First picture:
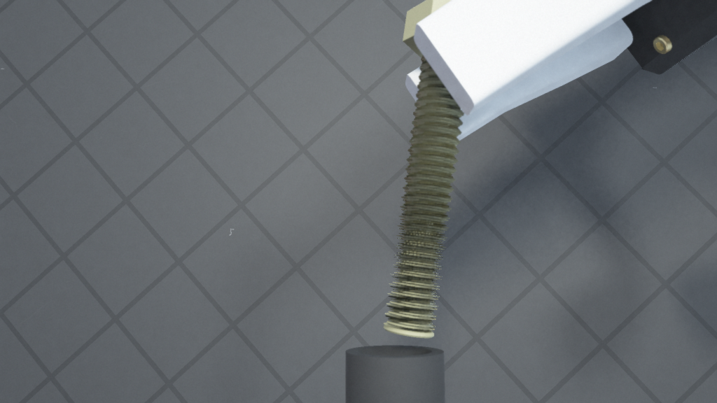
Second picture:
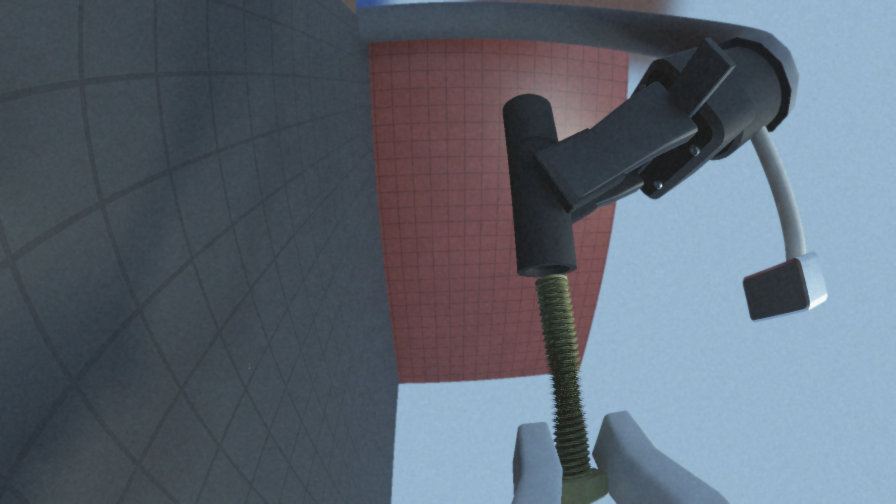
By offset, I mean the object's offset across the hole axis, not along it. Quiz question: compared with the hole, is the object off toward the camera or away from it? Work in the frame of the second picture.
Toward it
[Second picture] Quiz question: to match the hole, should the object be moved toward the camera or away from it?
Away from it
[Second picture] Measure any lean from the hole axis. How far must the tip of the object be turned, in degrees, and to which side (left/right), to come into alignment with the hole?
5 degrees, right
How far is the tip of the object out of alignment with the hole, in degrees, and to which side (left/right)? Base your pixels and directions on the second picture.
5 degrees, left
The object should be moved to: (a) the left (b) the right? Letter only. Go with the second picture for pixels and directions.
a
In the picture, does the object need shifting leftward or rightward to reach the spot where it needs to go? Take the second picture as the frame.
It needs shifting leftward.
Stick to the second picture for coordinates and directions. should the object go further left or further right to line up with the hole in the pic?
further left
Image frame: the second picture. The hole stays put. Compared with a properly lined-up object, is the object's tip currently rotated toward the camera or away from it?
The tip is rotated 8° away from the camera.
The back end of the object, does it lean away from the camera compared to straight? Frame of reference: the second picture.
No
